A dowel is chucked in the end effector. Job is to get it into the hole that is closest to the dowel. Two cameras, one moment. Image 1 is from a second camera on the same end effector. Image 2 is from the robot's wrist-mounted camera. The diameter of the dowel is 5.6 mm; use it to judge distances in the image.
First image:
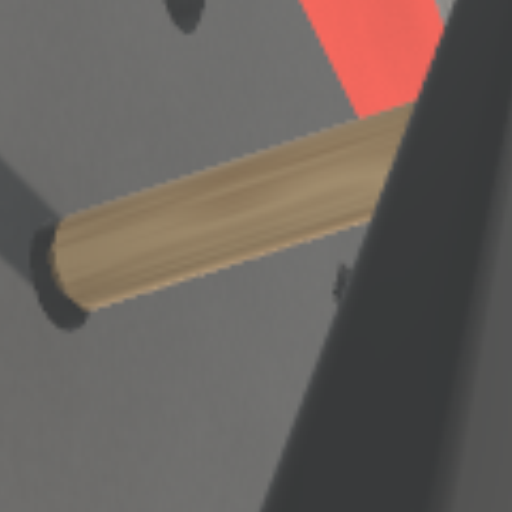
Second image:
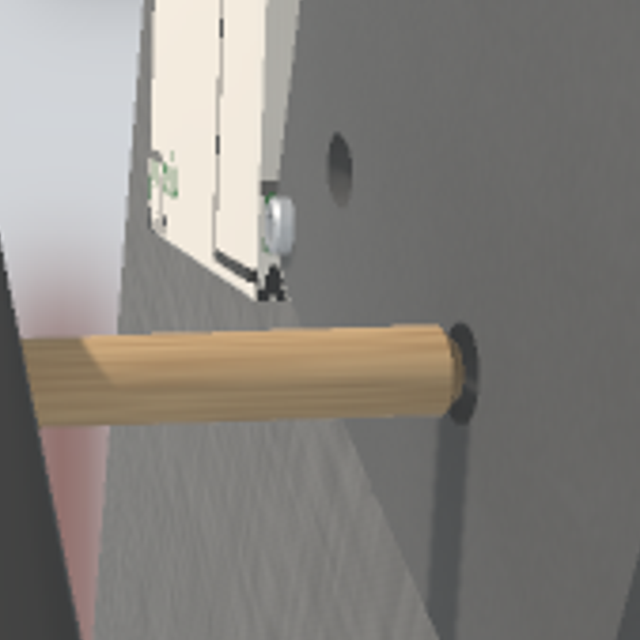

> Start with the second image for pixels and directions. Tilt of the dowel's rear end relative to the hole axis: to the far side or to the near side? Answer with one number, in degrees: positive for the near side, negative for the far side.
-1

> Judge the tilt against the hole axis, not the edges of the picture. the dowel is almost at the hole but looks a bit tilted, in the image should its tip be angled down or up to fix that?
its tip should be angled down.

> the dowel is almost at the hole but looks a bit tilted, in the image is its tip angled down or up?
its tip is angled up.
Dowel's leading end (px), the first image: [67, 266]
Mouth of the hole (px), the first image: [61, 275]
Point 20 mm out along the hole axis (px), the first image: [381, 183]
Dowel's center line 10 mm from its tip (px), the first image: [220, 216]
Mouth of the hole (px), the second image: [460, 373]
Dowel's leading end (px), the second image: [453, 369]
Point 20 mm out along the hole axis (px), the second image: [135, 370]
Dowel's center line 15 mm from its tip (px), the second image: [211, 377]
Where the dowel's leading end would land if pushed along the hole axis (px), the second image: [457, 369]
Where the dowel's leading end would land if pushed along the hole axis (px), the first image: [64, 267]

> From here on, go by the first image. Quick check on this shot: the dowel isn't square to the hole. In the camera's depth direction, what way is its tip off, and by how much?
Away from the camera, 2°

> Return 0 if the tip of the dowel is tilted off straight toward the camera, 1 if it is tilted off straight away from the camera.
1

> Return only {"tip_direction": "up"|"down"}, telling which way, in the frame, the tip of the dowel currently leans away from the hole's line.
{"tip_direction": "down"}

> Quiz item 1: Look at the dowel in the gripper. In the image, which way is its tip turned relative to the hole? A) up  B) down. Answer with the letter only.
B
